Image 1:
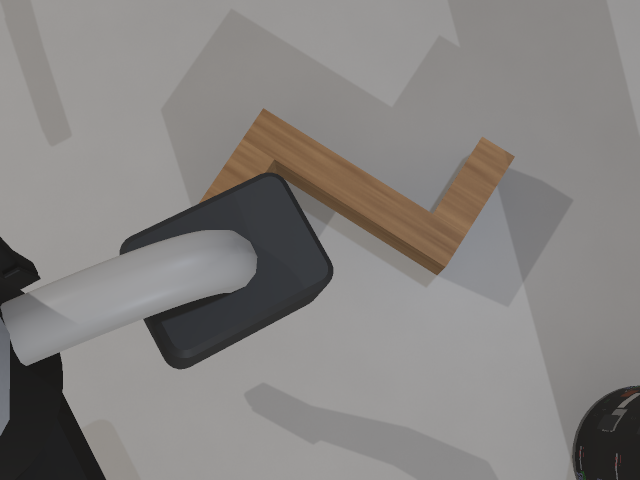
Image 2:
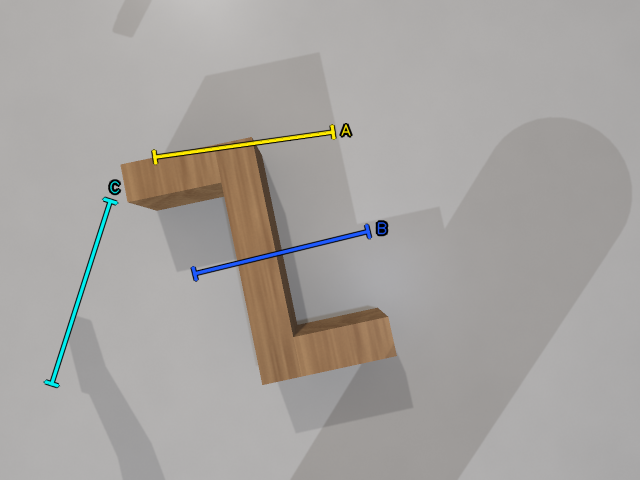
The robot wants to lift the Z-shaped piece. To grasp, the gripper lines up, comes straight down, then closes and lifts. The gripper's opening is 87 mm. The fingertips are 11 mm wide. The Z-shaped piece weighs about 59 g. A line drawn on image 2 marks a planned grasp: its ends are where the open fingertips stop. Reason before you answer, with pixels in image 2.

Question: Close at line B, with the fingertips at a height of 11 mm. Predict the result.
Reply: Open fingertips: (194, 273) and (368, 231)
Way in: clear.
The fingers overlap it by 19 mm from their tips.
Width at the pads: 17 mm
Once gripped, the pads press on it head-on.
Weight: about 59 g
Center of mass: (262, 259), 1 mm horizontally from the middle of where it's gripped
The pads can hold that.
Answer: It's held firmly, and lifts cleanly.
